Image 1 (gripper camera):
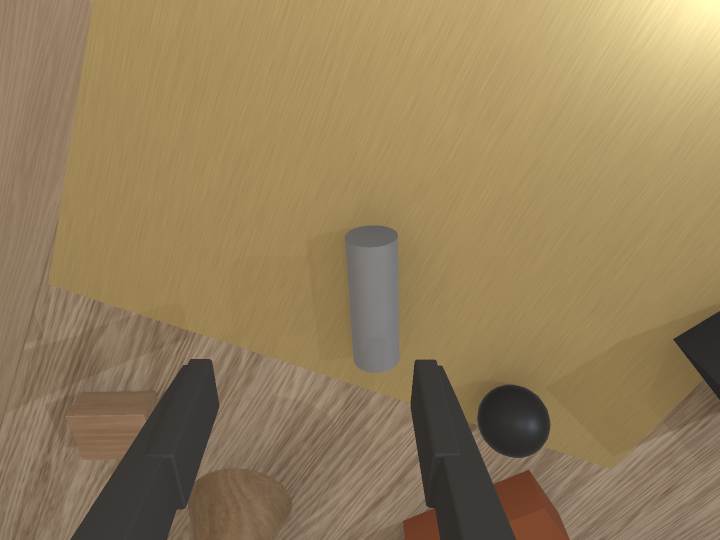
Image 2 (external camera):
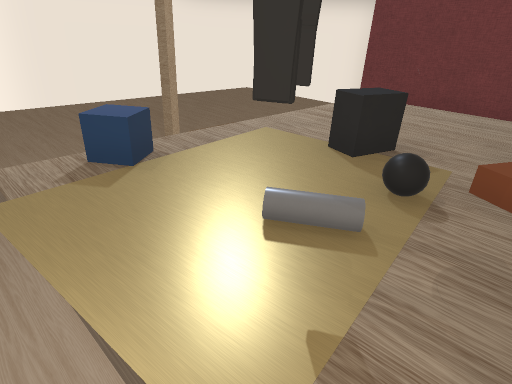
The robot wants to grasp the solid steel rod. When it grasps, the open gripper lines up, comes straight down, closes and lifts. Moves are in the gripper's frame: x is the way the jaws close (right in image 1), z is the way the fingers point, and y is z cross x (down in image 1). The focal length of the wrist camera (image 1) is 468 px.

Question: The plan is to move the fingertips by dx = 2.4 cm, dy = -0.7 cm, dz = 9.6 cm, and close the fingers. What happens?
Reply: It's held firmly, and lifts cleanly.
